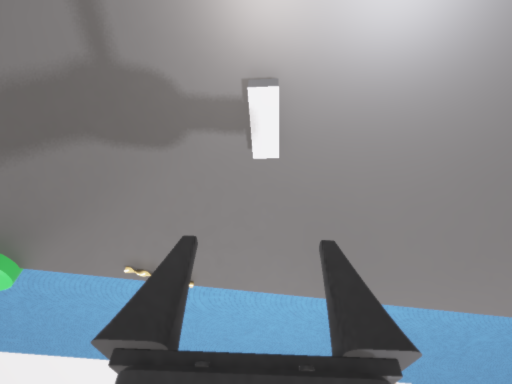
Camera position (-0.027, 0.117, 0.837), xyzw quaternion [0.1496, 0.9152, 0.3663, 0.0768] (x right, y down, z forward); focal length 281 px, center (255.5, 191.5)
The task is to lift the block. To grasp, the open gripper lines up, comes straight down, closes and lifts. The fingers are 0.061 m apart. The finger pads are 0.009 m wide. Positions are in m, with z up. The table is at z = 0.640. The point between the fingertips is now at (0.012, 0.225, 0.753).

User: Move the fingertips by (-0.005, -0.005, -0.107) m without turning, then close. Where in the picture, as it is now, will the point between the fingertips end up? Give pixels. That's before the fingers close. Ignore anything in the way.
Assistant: (265, 121)

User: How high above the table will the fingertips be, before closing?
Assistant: 0.006 m

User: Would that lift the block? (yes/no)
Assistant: yes

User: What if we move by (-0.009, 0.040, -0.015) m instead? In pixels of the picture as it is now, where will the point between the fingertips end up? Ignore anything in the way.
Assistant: (293, 256)

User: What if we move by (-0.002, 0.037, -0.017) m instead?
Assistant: (281, 253)
